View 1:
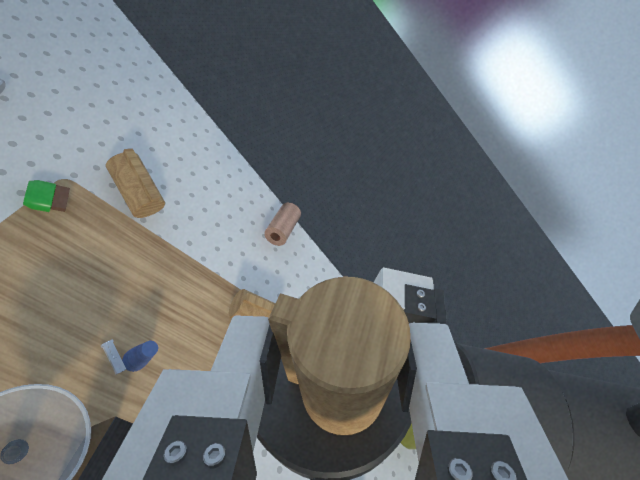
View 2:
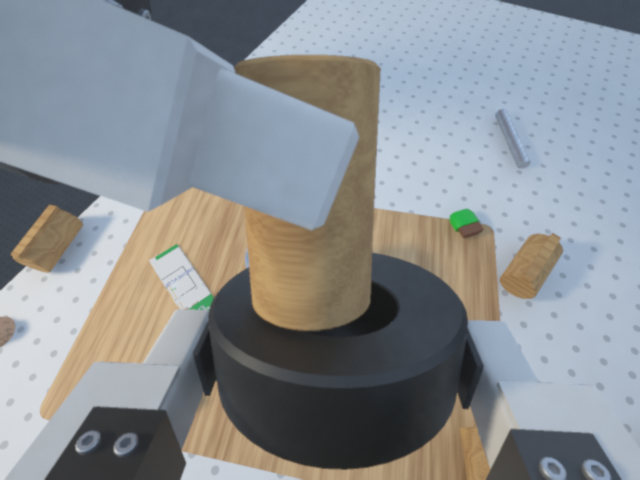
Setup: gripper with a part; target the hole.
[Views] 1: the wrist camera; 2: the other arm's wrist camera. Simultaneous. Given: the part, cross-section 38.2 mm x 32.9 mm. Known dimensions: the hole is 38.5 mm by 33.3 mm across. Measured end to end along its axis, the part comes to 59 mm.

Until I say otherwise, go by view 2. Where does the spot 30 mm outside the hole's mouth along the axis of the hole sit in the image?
(340, 198)

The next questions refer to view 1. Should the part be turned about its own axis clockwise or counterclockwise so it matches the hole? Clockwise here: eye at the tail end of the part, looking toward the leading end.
Counterclockwise

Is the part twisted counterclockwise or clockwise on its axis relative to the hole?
Clockwise

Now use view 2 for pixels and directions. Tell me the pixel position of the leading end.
(311, 298)

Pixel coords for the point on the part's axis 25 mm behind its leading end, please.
(309, 213)

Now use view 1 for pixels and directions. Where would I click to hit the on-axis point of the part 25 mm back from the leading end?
(344, 368)

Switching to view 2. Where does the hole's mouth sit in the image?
(338, 301)

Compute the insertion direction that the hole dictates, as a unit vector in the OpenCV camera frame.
[0.01, 0.94, 0.34]

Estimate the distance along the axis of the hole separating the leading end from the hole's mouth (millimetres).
1.1

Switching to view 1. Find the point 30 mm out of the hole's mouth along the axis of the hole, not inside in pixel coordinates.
(343, 342)

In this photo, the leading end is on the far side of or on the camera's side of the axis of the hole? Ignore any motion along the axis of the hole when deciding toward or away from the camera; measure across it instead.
Camera's side

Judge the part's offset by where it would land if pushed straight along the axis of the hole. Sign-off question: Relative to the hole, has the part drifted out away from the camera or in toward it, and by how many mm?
In toward the camera, 7.8 mm

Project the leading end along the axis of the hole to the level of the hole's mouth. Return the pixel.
(342, 389)

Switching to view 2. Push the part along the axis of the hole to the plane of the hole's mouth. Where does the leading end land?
(311, 302)

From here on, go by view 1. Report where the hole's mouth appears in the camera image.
(341, 370)

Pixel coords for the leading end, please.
(342, 389)
